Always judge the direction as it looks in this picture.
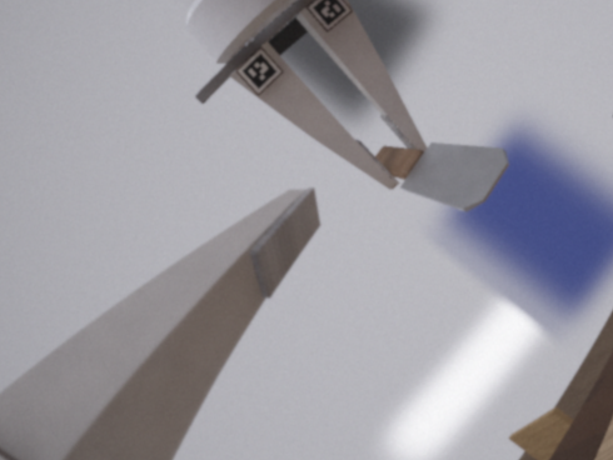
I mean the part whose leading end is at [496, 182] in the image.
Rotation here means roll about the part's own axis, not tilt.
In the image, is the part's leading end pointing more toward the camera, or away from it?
toward

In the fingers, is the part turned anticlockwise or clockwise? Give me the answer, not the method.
anticlockwise
